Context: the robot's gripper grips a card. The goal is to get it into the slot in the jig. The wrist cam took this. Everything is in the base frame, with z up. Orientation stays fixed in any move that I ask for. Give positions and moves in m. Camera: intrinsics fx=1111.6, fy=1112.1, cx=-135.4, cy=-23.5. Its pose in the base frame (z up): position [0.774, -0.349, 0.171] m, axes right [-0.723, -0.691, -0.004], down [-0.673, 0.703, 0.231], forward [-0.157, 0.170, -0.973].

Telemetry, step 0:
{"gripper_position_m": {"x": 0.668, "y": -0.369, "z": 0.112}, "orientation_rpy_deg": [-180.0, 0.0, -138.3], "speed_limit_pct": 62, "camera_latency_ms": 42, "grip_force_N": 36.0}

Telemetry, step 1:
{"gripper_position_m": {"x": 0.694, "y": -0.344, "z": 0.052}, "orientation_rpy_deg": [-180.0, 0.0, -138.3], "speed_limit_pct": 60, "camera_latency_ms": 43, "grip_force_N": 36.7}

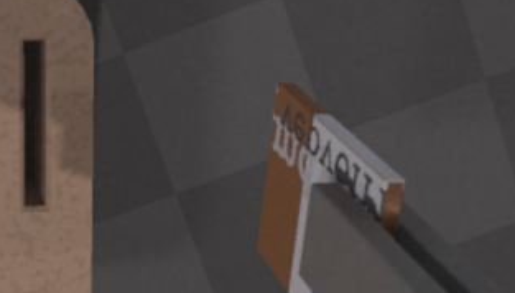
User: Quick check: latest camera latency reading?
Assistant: 43 ms
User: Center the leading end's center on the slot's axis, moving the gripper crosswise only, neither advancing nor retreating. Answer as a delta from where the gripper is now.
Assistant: {"x": 0.024, "y": 0.020, "z": 0.000}
